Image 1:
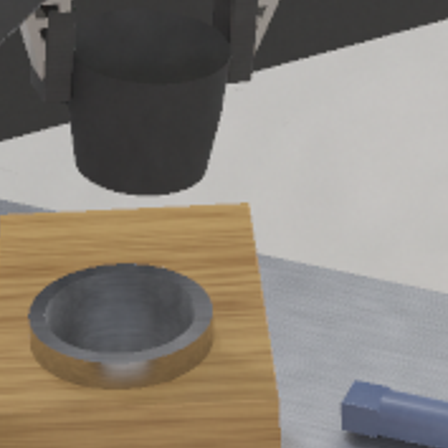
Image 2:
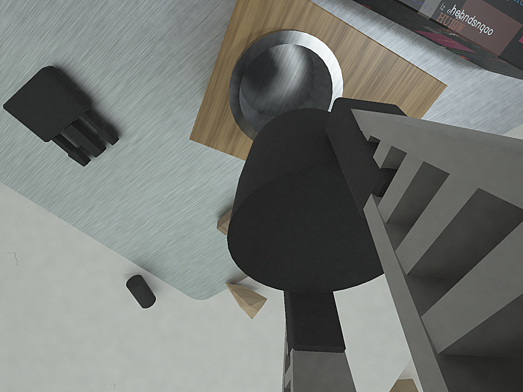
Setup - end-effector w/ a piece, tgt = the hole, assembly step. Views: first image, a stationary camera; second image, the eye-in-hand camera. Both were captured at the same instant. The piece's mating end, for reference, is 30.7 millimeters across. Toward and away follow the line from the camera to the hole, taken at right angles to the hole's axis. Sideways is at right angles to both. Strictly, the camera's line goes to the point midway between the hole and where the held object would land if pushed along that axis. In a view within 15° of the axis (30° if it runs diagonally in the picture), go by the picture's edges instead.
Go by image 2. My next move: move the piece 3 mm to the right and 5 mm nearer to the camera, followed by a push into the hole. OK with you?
Not yet. Swing the piece's rear end 5° to the right and 3° nearer to the camera, pivoting on its leading end. Then make that move, and guide it straight in.
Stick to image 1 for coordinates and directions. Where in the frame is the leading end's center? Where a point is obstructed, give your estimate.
[140, 162]
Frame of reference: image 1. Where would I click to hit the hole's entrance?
[120, 311]
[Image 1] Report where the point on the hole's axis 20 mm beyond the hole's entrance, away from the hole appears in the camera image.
[115, 226]
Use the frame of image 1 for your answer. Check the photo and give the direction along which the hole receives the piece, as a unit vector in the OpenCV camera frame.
[0.07, 0.92, 0.39]
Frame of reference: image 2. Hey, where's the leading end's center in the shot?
[302, 160]
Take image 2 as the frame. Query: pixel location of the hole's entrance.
[286, 97]
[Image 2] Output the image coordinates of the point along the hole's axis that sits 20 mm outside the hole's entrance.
[296, 117]
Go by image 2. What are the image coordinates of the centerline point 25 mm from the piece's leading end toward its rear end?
[320, 237]
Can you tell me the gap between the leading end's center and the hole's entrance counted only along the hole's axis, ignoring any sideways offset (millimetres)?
33 mm
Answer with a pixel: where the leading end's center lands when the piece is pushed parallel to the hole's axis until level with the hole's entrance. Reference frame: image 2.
[284, 115]
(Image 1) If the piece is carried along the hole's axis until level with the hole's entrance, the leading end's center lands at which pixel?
[147, 303]
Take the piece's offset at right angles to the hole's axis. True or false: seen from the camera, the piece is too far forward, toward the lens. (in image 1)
False
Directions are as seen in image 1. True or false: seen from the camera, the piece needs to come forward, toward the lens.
True
